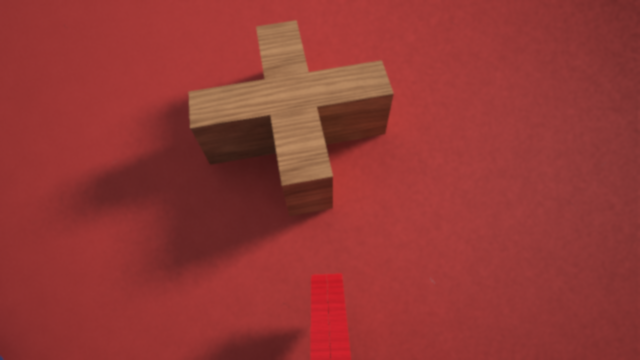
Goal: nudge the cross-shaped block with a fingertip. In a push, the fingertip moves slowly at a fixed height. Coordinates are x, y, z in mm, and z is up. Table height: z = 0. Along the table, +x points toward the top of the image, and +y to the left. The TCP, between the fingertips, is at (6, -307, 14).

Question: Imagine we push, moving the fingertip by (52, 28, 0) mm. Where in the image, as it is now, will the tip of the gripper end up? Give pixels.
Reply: (263, 171)

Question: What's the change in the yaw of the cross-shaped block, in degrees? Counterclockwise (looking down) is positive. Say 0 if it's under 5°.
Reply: -14
